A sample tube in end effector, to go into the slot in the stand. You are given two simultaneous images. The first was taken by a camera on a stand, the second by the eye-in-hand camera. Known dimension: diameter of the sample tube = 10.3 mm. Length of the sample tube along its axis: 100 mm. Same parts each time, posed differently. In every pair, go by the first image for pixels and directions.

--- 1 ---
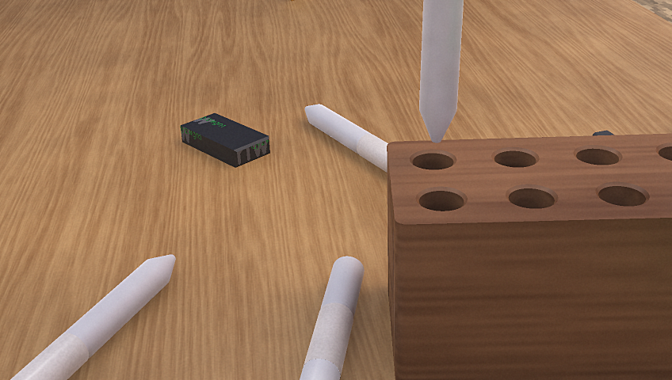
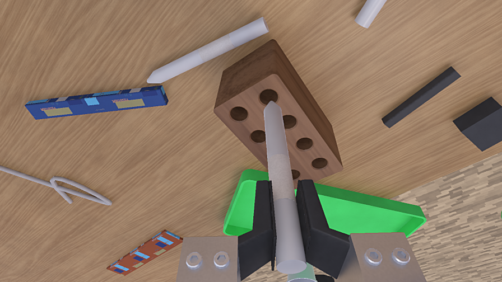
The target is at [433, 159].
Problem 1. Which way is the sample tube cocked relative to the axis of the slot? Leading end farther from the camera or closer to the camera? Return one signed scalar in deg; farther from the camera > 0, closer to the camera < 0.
-3
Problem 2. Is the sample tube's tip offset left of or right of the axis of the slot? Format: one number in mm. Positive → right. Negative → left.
0.8
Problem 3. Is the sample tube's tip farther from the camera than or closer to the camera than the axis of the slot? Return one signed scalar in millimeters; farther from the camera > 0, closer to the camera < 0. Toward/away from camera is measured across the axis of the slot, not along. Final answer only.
1.4
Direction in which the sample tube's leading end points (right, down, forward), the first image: [0.01, 0.90, 0.43]

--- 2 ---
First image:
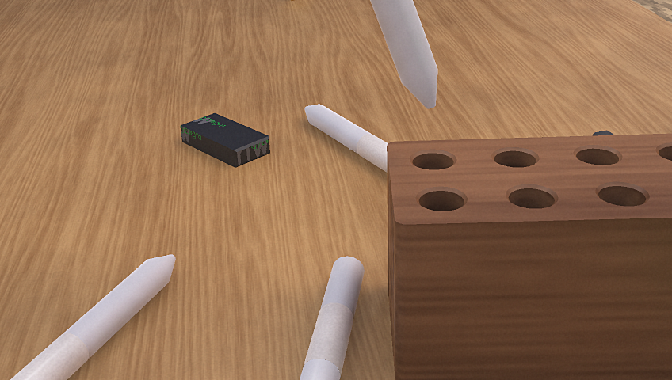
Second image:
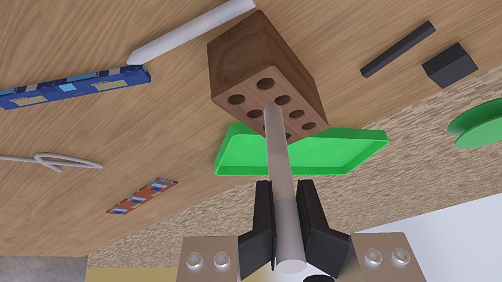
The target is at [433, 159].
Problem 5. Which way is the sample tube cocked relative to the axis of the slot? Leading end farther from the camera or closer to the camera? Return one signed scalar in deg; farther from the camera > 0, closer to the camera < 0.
-3
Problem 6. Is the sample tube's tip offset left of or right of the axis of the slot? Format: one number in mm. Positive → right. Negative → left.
-0.8
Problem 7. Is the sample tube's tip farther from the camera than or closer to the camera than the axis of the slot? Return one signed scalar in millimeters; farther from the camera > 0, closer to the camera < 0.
1.5
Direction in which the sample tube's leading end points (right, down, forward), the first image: [0.37, 0.86, 0.35]

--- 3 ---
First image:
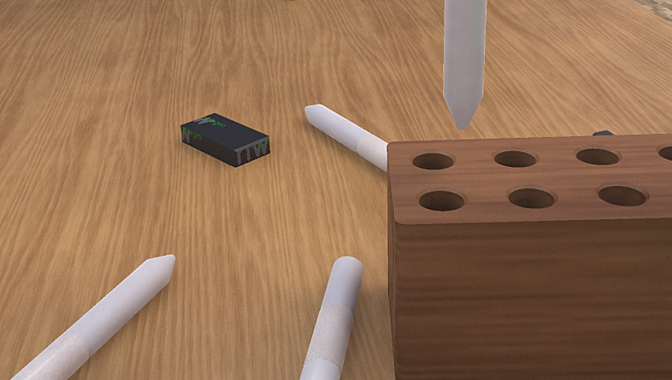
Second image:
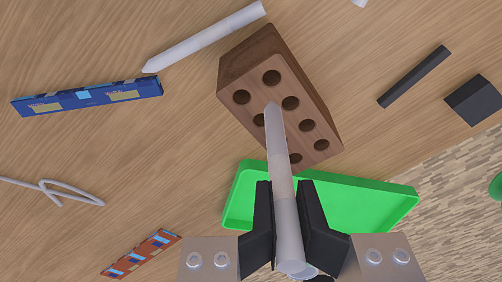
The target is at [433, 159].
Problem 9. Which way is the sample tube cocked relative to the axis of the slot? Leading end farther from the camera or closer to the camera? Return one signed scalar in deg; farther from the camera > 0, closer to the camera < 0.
1
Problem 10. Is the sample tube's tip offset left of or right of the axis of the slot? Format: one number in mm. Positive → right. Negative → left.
7.6
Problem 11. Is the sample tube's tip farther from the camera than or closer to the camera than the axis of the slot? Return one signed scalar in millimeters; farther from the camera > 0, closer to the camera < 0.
-5.1
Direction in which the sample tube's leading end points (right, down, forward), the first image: [0.05, 0.87, 0.49]

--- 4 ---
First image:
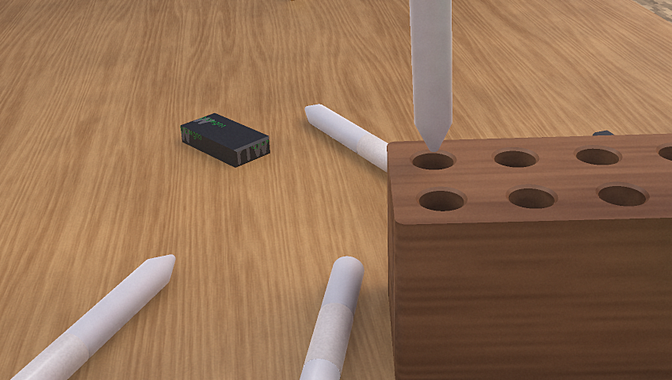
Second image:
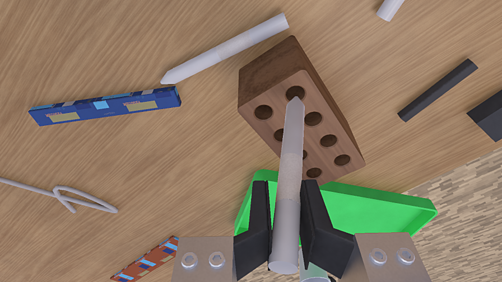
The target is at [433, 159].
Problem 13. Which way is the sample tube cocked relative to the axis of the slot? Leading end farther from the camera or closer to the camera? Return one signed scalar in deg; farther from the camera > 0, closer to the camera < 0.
10
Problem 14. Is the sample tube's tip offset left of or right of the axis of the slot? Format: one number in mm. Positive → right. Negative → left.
0.2
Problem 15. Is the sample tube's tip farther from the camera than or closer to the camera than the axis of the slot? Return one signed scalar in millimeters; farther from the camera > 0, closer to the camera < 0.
-0.1
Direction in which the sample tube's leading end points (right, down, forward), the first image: [0.09, 0.79, 0.61]
